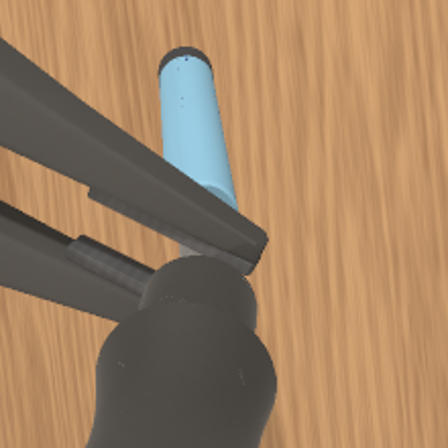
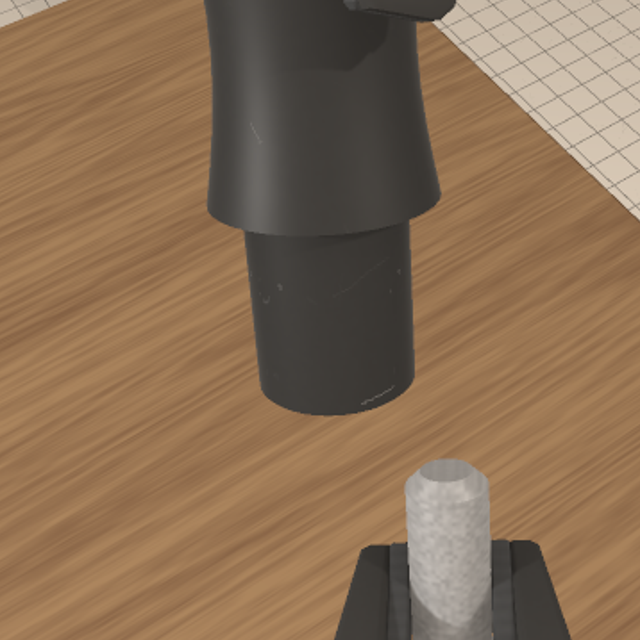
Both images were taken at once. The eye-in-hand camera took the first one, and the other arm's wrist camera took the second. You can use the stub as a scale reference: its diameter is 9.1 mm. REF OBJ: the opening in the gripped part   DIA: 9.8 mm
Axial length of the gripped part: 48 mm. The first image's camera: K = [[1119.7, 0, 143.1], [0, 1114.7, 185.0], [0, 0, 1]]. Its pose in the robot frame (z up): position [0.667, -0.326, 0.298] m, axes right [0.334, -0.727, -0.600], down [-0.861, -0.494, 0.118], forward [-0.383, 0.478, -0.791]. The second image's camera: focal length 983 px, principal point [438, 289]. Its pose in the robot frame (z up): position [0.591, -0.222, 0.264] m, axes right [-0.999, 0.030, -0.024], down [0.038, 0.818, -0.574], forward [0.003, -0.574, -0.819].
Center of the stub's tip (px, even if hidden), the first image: [216, 330]
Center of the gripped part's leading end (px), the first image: [199, 306]
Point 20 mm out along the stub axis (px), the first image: [226, 411]
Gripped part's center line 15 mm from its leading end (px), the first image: [188, 366]
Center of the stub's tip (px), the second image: [446, 470]
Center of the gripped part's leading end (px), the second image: [338, 378]
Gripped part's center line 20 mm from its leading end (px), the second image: [324, 179]
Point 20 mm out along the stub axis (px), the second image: [439, 291]
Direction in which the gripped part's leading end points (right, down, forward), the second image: [0.02, 0.92, 0.40]
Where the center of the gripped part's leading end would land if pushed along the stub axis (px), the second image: [346, 505]
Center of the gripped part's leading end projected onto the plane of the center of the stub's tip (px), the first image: [194, 257]

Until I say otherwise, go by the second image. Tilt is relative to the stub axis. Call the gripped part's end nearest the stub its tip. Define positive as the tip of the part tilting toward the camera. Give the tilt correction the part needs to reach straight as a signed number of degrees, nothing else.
8

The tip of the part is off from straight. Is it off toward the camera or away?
away

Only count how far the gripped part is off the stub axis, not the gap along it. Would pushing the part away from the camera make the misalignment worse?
No

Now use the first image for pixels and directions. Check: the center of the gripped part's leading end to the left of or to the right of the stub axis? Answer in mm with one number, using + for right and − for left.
-1.9

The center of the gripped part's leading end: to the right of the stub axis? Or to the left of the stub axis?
Left
